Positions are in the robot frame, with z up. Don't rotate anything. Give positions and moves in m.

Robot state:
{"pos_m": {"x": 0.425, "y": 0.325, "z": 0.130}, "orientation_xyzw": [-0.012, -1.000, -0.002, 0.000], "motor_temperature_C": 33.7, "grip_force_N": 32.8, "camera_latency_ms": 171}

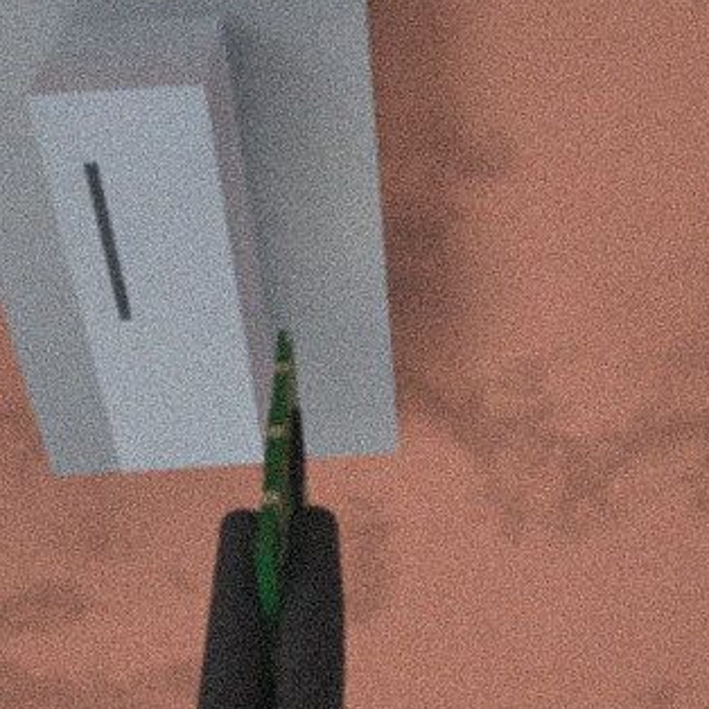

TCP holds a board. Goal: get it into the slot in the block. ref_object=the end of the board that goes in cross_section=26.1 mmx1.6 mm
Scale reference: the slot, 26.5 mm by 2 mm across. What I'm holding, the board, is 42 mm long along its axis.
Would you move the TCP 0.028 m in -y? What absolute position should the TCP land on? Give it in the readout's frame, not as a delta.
{"x": 0.425, "y": 0.297, "z": 0.130}
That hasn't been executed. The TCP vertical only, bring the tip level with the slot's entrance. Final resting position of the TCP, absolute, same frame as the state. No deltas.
{"x": 0.425, "y": 0.325, "z": 0.085}
